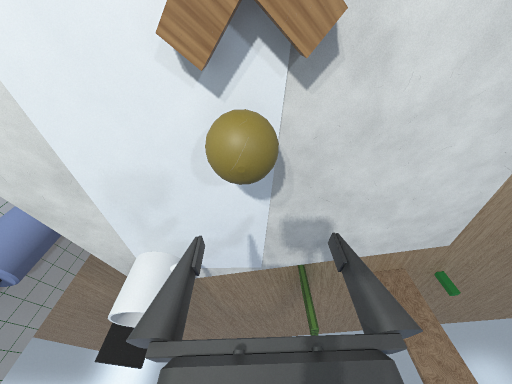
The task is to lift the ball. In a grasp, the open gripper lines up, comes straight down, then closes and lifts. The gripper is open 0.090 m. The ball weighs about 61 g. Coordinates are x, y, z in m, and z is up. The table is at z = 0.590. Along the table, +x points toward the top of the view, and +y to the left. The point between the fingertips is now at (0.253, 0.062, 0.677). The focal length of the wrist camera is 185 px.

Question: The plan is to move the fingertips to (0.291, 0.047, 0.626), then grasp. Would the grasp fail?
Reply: Yes

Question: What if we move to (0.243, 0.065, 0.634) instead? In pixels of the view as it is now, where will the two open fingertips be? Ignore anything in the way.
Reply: (210, 206) and (308, 204)

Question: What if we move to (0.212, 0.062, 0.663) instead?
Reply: (215, 253) and (312, 250)

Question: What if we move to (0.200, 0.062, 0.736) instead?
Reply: (202, 362) and (337, 357)

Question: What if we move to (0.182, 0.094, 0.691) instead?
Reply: (180, 298) and (279, 295)

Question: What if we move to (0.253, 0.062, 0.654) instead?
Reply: (209, 215) and (320, 212)

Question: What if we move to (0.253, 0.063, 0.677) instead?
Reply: (202, 240) and (327, 237)

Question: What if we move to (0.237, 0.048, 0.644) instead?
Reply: (229, 218) and (328, 215)

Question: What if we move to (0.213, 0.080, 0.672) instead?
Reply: (192, 261) and (295, 259)
